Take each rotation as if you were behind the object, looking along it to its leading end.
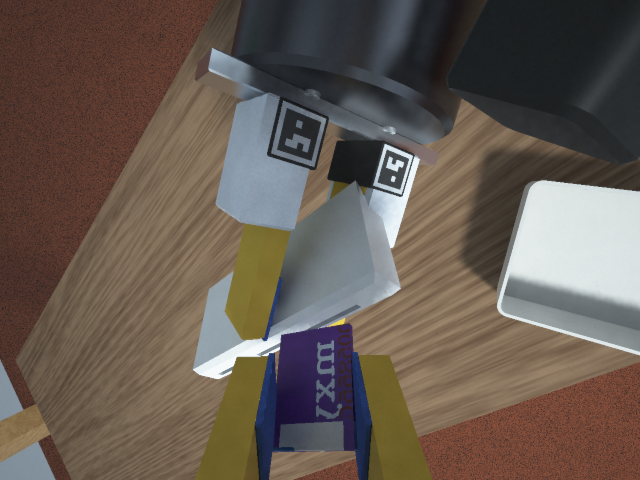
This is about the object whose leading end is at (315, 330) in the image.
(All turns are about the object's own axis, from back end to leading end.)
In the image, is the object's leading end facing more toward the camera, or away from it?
away

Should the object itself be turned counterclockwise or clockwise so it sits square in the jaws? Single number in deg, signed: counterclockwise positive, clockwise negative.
-27

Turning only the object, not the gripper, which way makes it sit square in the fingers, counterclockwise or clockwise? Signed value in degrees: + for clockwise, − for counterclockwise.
27
